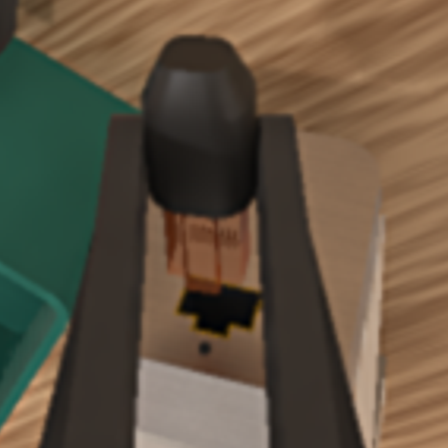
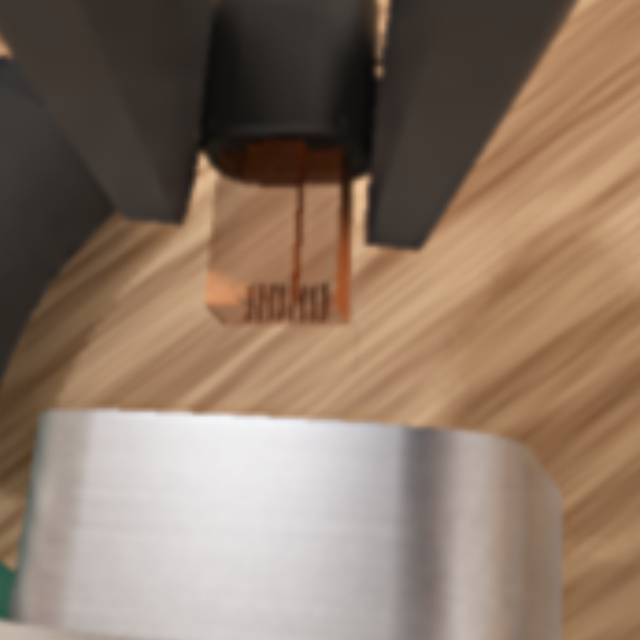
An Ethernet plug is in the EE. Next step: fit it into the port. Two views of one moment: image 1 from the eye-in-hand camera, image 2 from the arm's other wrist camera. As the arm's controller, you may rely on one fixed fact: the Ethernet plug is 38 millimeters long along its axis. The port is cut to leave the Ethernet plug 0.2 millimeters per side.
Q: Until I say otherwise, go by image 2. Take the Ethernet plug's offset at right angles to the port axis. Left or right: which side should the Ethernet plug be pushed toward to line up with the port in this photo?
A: right
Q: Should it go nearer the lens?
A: No
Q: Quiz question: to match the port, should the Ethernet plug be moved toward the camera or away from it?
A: Away from it
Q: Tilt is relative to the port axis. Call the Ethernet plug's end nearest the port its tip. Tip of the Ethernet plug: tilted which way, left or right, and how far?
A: 2° to the right
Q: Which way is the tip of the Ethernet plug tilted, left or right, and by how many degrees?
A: Right, 2 degrees
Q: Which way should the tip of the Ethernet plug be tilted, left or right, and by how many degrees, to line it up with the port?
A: Left, 2 degrees
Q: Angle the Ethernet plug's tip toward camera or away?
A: away
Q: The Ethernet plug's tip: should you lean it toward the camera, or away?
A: away
